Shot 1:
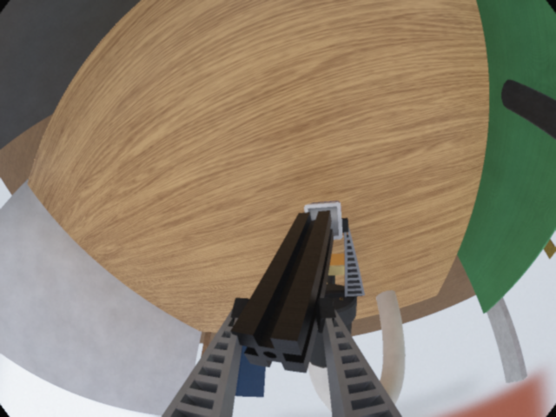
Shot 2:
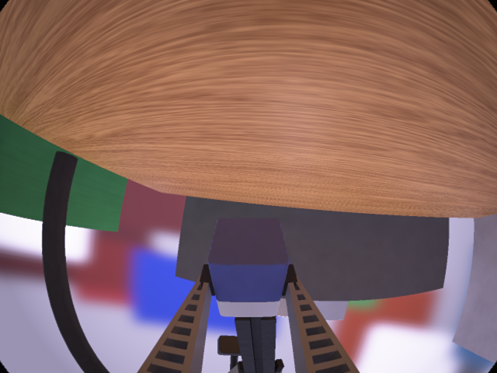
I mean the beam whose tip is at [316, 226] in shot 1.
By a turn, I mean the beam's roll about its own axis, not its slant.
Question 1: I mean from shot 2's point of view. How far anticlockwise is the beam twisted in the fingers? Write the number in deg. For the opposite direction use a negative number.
-12
